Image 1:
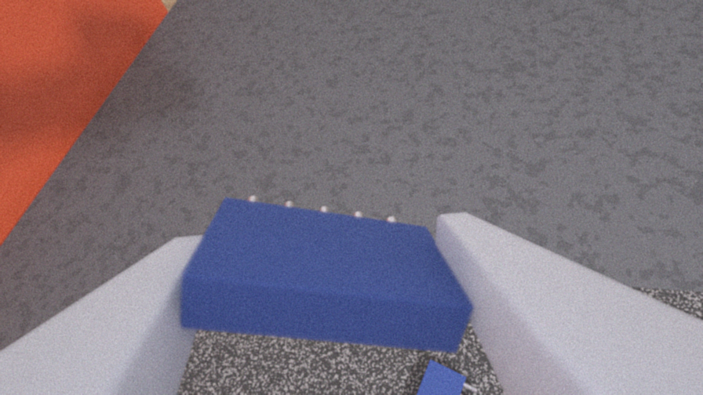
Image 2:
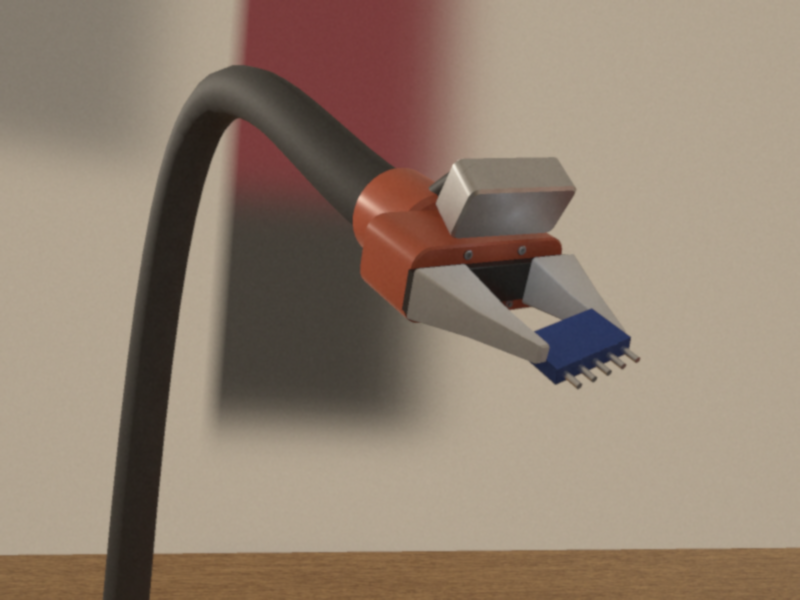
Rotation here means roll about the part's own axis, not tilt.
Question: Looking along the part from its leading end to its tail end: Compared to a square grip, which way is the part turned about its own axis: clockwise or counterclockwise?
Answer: counterclockwise
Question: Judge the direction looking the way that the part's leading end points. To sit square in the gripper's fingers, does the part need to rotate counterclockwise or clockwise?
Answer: counterclockwise
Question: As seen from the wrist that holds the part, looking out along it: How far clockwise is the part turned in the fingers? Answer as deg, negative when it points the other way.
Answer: 14
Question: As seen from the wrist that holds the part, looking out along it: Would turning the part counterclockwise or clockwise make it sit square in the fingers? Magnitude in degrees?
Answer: counterclockwise, 14°
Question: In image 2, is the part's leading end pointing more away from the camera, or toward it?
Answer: toward
